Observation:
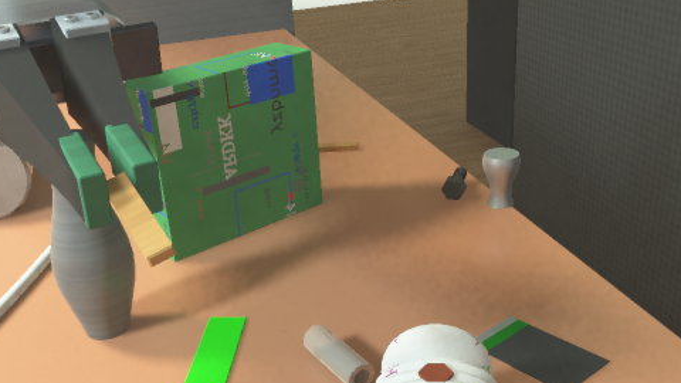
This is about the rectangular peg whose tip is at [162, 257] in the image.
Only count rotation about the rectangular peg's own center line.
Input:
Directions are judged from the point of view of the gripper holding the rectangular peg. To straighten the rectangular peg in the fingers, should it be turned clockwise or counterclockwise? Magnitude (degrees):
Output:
14.6° counterclockwise
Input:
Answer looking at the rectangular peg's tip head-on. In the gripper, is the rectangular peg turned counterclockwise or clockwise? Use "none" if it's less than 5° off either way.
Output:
counterclockwise
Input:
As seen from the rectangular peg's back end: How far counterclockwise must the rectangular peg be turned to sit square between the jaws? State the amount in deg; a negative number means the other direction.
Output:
14.6
